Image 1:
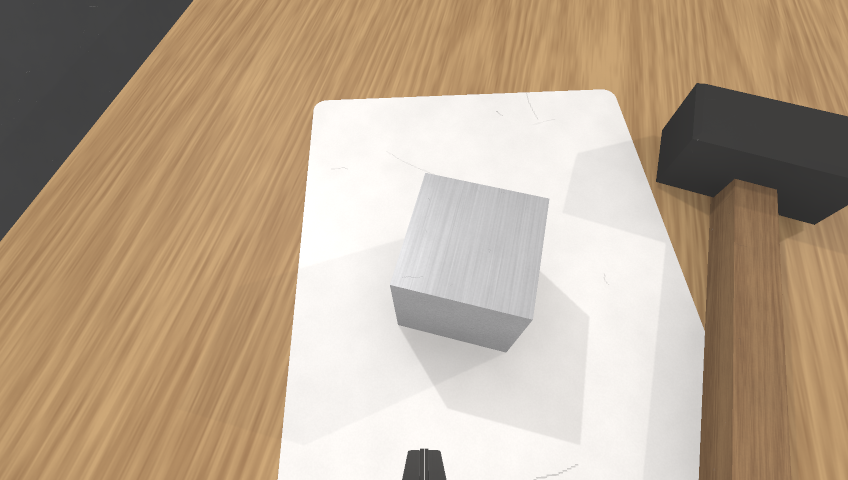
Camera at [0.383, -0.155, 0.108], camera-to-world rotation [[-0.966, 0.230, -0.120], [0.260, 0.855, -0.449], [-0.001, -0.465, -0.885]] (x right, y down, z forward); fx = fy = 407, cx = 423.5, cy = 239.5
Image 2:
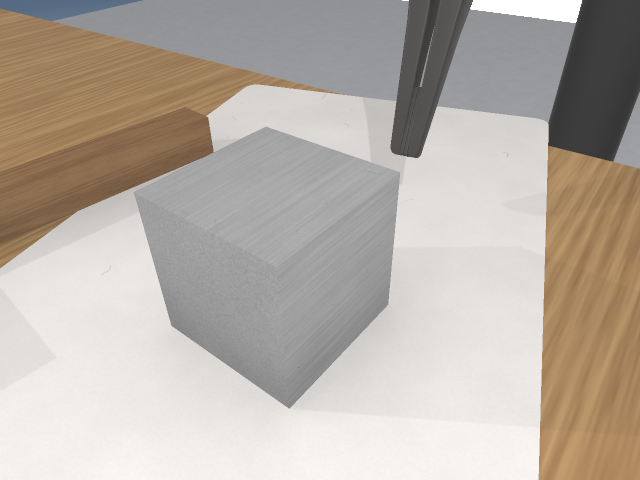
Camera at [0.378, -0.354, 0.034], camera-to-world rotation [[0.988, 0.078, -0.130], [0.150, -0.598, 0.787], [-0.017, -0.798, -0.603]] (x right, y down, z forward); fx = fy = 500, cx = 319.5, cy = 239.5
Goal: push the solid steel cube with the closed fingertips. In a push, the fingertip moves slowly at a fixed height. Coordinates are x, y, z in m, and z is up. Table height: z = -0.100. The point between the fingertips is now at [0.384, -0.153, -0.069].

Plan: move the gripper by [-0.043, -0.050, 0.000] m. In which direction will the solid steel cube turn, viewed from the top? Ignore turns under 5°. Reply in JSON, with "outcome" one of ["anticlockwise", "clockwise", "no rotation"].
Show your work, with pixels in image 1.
The push goes from [424, 457] to [487, 308].
In image 1, it goes mostly up.
The center of mass is at [467, 266].
The push's line passes right of the center of mass.
Pushing up, right of the center of mass, turns it counterclockwise.
Answer: {"outcome": "anticlockwise"}

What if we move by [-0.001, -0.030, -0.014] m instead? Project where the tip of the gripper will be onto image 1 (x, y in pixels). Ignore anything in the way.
[408, 384]

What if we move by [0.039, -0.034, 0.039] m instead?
[282, 380]
